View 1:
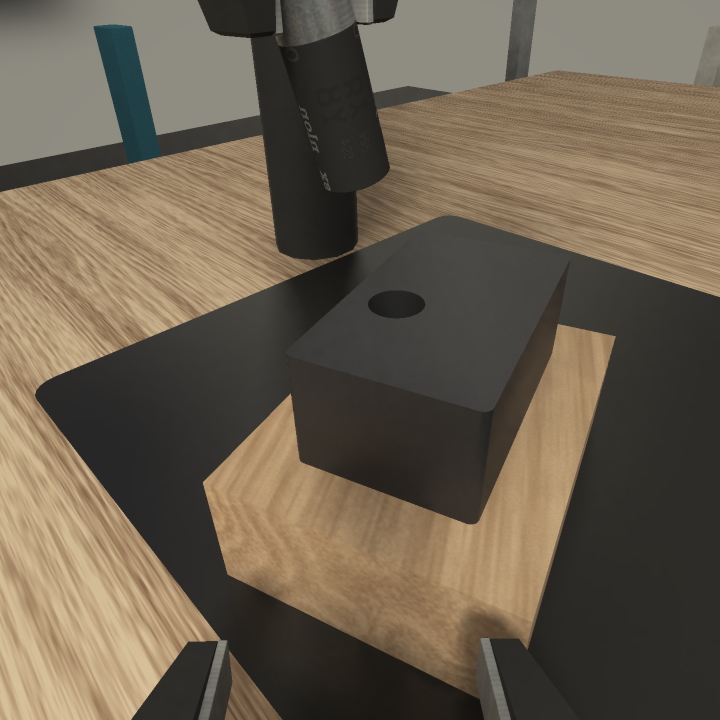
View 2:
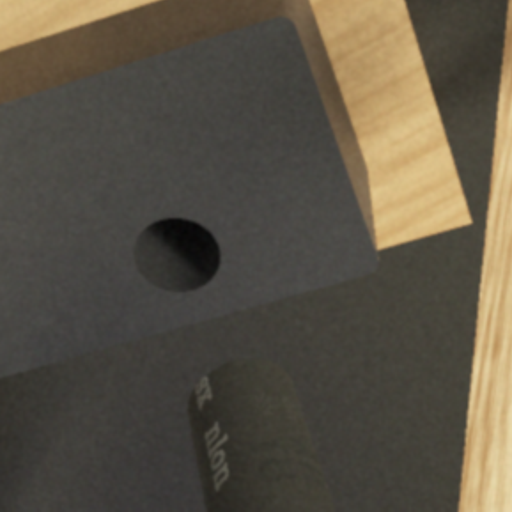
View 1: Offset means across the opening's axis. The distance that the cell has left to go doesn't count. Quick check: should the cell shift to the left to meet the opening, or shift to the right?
It should shift to the right.
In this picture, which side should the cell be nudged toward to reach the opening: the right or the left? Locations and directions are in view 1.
It should be nudged toward the right.
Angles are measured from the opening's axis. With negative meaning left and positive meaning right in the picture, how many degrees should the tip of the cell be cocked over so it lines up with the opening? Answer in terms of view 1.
-13°
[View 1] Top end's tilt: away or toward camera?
toward
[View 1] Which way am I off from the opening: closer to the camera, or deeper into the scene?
Closer to the camera.
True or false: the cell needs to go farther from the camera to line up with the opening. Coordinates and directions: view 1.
True
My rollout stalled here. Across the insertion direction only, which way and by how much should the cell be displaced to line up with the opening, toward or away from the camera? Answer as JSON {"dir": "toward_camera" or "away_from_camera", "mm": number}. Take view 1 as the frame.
{"dir": "away_from_camera", "mm": 12.5}
